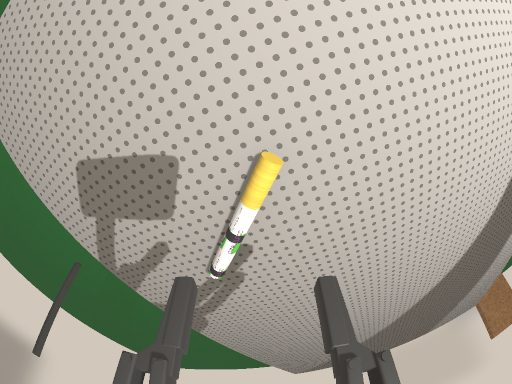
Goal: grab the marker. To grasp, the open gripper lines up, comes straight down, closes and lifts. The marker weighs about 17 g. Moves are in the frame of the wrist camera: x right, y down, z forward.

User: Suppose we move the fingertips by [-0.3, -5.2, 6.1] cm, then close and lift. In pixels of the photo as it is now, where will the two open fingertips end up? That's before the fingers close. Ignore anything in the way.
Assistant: [211, 184] and [293, 184]

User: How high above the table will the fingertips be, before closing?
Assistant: 0.3 cm

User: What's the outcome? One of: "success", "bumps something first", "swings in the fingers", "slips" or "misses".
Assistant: success
